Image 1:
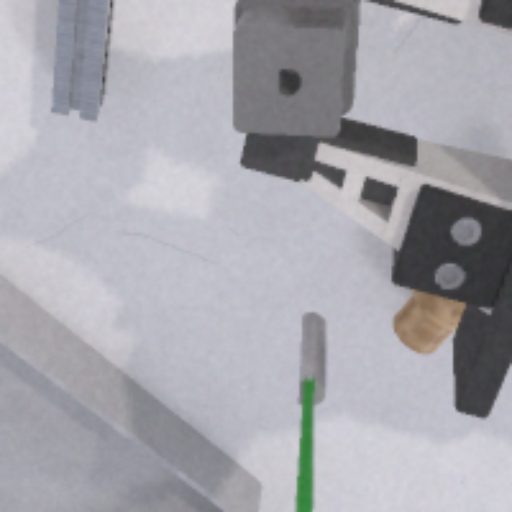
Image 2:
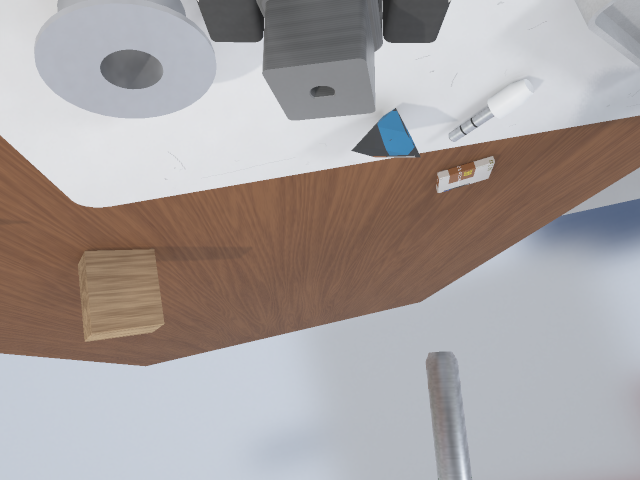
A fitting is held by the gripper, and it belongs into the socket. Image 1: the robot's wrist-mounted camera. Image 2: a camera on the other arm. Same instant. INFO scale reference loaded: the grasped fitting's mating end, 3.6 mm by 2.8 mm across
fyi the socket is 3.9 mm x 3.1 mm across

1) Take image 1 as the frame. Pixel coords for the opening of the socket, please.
(287, 82)

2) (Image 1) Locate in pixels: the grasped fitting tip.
(311, 321)

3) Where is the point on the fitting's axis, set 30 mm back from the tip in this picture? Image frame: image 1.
(304, 496)

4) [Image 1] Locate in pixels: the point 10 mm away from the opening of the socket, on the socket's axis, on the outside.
(280, 105)

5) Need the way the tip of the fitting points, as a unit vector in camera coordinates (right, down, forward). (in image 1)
[0.06, -0.58, 0.81]

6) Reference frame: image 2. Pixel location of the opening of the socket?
(322, 93)

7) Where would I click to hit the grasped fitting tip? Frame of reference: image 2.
(440, 352)

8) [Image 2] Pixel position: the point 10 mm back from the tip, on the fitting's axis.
(451, 445)

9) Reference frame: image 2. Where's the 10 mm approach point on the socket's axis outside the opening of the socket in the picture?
(322, 152)

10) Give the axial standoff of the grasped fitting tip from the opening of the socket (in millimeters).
39.4 mm

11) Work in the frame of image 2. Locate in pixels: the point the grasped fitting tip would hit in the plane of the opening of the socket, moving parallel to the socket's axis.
(425, 54)

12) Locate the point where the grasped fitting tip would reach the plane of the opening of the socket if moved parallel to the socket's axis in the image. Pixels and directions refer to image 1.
(330, 189)

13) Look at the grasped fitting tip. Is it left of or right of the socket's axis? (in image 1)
Right

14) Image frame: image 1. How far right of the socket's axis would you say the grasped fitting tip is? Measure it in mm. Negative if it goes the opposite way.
9.2

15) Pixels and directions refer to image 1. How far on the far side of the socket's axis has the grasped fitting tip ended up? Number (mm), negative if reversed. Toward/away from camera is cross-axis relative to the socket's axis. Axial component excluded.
14.5

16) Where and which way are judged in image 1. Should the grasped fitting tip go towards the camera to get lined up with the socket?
Yes

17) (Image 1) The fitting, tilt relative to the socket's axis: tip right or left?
Left

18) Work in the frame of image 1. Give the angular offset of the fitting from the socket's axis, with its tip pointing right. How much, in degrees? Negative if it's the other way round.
-3.4

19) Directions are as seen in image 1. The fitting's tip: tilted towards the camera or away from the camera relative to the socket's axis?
Towards
